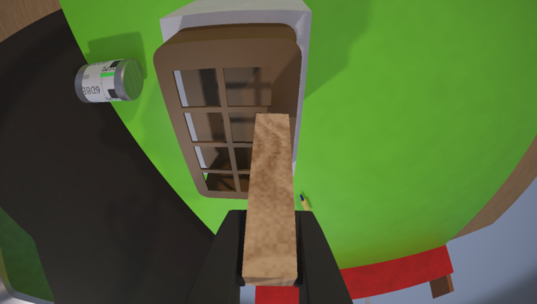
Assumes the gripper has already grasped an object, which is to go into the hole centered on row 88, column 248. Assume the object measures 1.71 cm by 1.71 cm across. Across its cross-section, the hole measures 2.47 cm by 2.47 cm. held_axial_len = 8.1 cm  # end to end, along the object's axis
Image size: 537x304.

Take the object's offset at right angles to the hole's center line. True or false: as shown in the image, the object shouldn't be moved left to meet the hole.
False
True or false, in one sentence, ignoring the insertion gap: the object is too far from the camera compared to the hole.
True, it is too far from the camera.
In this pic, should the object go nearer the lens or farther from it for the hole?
Nearer
